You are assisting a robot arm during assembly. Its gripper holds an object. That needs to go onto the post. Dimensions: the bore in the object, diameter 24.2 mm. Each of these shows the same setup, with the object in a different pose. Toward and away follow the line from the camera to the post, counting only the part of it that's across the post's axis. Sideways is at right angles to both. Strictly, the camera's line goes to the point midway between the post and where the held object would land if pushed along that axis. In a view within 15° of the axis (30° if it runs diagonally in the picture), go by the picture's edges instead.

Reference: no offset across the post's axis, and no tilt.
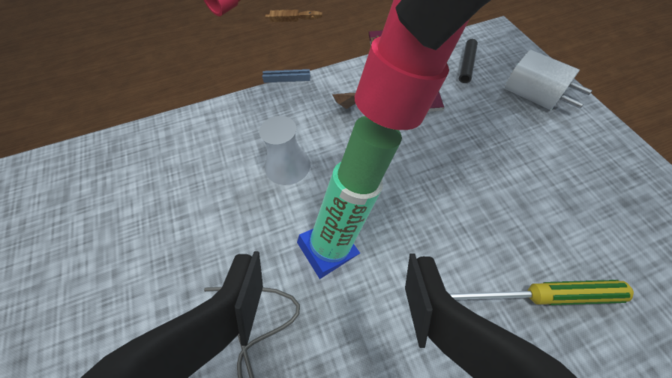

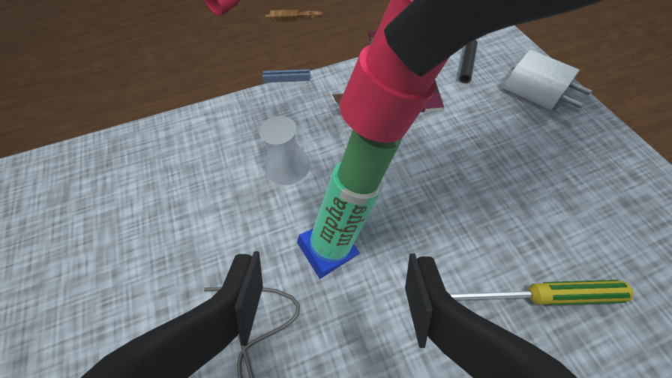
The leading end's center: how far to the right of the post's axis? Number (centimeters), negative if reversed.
-0.45

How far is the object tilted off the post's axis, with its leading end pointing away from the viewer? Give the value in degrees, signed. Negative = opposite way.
4

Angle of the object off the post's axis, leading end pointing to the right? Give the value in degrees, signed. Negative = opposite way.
-6

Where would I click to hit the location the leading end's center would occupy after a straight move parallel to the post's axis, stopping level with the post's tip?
(366, 134)

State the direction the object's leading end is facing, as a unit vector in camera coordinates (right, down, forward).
[-0.31, 0.56, 0.77]

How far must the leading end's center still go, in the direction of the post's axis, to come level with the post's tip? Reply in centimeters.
1.05 cm

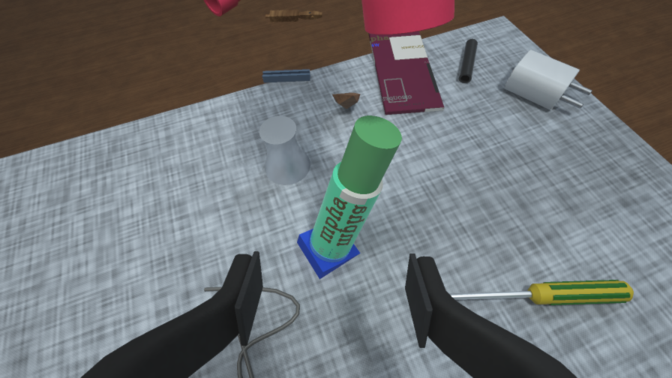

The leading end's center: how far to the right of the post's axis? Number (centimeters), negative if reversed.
-0.54

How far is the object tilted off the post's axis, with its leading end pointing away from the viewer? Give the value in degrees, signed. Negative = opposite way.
-6

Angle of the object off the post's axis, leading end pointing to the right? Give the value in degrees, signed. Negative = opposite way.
26

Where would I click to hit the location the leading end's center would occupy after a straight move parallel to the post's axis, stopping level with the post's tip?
(367, 126)

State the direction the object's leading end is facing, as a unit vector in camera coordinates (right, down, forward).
[0.17, 0.81, 0.56]

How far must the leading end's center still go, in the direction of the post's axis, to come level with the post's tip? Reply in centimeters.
4.73 cm

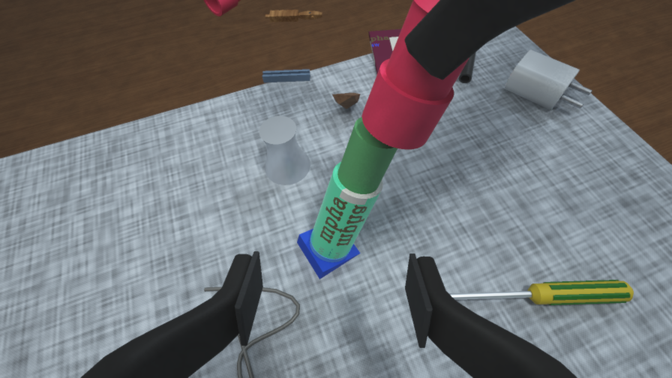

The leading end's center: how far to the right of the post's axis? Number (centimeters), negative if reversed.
0.56

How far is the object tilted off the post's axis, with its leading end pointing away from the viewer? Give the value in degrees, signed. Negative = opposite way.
1

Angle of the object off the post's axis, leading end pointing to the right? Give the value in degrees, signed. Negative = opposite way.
-1

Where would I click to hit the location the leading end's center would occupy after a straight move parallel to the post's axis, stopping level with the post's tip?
(390, 136)

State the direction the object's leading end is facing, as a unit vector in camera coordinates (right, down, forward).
[-0.25, 0.64, 0.73]

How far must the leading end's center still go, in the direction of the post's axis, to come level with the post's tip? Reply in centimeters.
0.64 cm

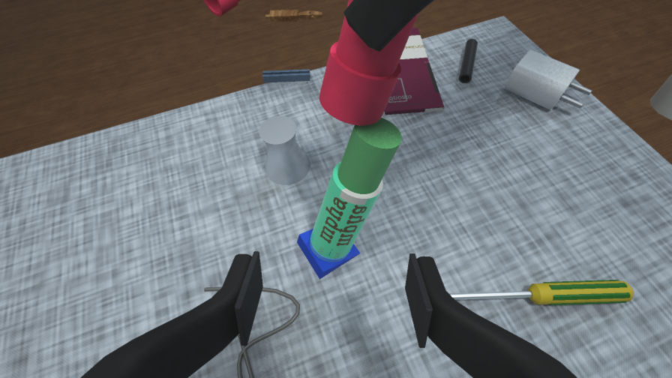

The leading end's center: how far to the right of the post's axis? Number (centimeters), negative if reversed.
-1.60

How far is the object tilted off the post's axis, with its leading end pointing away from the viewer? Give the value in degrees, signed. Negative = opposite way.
0

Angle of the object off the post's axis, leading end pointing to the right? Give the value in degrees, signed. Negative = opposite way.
0

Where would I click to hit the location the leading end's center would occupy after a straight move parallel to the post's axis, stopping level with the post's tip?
(349, 109)

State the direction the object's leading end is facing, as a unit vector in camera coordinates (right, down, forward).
[-0.24, 0.65, 0.72]

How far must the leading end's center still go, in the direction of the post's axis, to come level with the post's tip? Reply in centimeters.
0.27 cm

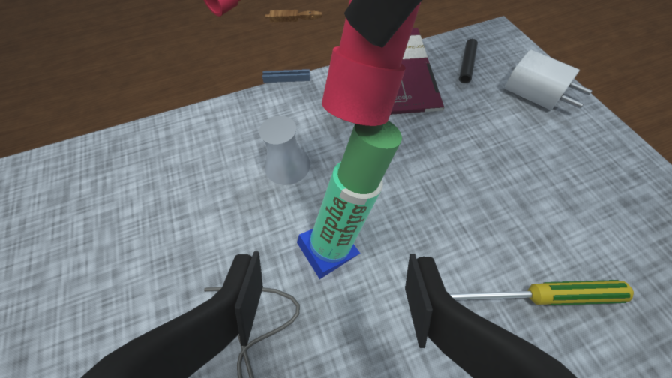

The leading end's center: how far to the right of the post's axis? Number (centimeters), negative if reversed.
-1.31

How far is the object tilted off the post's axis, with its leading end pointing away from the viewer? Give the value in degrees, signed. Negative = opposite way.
-14

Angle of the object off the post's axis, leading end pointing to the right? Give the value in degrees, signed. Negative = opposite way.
4

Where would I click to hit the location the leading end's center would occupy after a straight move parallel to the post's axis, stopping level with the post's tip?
(352, 119)

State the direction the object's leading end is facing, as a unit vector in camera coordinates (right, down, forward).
[-0.22, 0.82, 0.53]

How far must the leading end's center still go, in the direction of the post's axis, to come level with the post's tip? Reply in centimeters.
0.49 cm

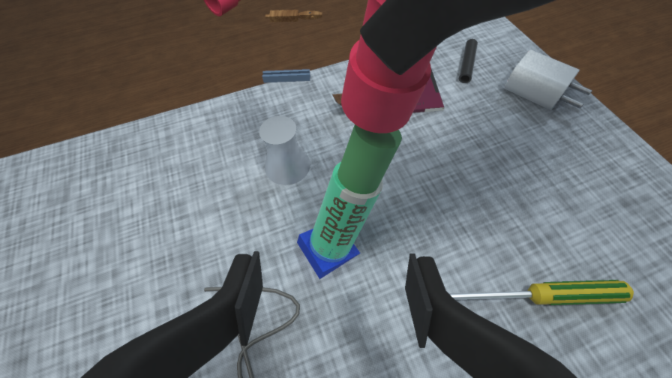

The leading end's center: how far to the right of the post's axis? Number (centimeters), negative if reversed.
-0.52

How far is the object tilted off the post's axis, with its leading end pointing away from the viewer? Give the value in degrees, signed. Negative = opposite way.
15

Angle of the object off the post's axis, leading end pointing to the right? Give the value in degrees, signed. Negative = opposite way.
2

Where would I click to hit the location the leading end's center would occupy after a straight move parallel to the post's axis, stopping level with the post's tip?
(367, 126)

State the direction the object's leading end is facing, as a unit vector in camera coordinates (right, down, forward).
[-0.12, 0.47, 0.87]

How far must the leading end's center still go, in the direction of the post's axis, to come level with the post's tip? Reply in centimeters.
1.24 cm

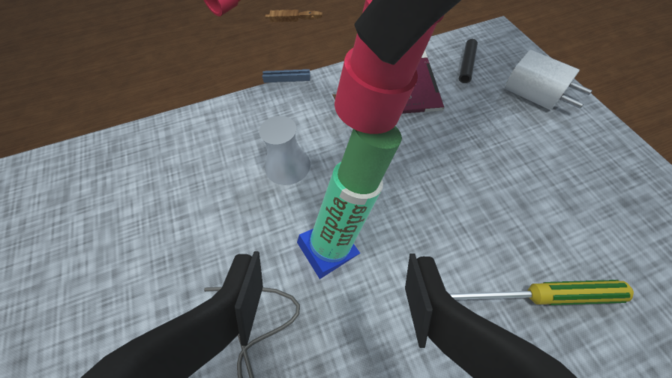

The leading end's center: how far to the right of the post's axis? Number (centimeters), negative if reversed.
-0.86

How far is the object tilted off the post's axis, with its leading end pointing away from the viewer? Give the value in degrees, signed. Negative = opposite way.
9

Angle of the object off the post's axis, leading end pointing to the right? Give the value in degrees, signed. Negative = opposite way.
1

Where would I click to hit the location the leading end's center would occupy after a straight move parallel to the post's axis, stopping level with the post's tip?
(364, 115)

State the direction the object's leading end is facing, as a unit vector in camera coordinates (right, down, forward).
[-0.18, 0.54, 0.82]

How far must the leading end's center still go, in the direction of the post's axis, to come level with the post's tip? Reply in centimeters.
0.39 cm
